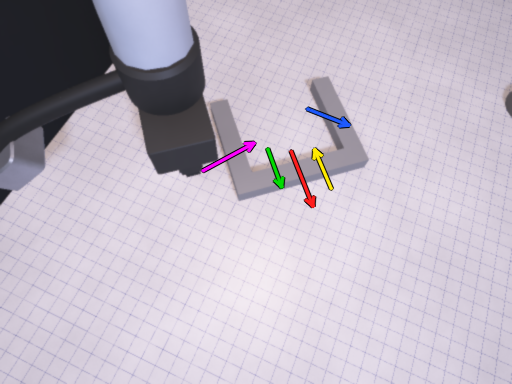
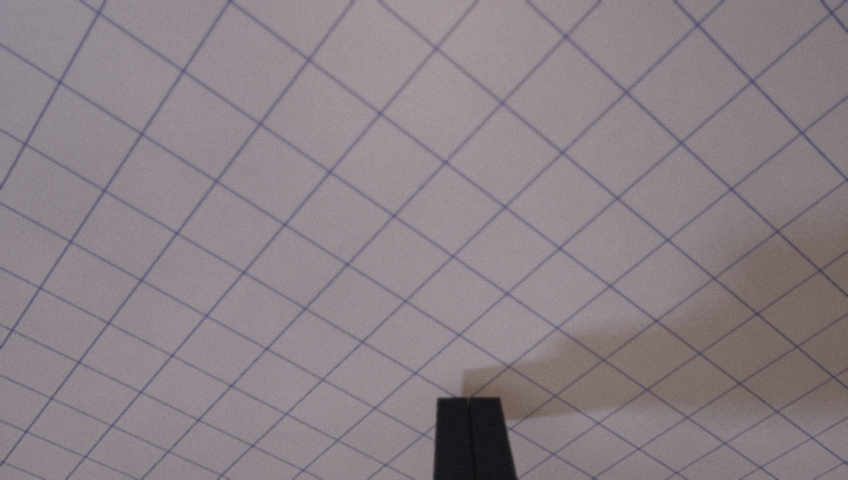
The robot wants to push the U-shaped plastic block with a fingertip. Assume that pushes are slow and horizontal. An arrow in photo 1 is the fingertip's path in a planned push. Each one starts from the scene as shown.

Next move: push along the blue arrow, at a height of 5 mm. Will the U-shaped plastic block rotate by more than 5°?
Yes

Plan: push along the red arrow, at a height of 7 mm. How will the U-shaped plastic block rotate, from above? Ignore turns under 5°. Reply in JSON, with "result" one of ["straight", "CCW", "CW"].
{"result": "straight"}
